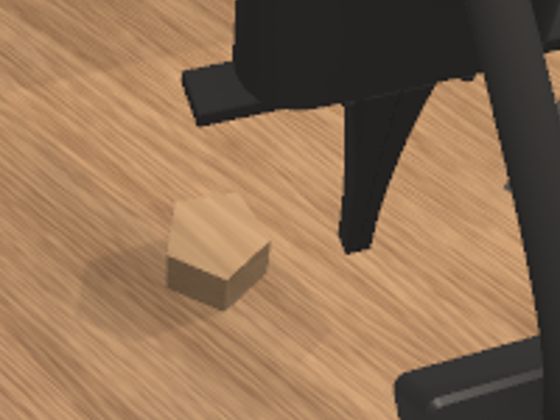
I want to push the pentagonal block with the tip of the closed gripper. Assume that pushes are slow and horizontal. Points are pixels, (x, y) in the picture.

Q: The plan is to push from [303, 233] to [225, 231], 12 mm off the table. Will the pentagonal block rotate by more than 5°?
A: Yes

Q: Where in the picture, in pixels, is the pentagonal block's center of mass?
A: [214, 250]

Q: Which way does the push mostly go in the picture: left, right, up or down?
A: left
